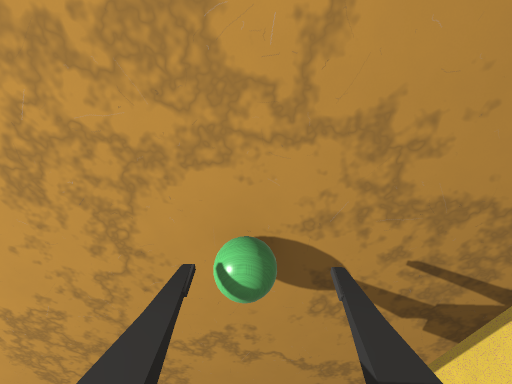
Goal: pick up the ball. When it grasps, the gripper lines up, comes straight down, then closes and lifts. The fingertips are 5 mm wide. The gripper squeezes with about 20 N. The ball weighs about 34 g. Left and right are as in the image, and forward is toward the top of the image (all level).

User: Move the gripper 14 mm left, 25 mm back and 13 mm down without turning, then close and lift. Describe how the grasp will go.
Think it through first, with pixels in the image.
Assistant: Open fingertips: (186, 276) and (302, 278)
Their height above the table: 29 mm
Way in: clear.
The fingers overlap it by 19 mm from their tips.
Width at the pads: 45 mm
Once gripped, the pads press on it about 15° from head-on.
Weight: about 34 g
Center of mass: (245, 268), 4 mm horizontally from the middle of where it's gripped
The pads can hold that.
Answer: It's held firmly, and lifts cleanly.

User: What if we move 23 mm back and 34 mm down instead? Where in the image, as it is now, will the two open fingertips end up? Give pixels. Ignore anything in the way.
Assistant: (209, 255) and (316, 257)

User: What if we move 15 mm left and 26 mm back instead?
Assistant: (179, 292) and (303, 295)

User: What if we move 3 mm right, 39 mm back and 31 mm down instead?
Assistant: (214, 271) and (318, 274)

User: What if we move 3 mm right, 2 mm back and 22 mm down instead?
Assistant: (207, 245) and (326, 247)

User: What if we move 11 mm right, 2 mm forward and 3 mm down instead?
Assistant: (213, 261) and (347, 263)
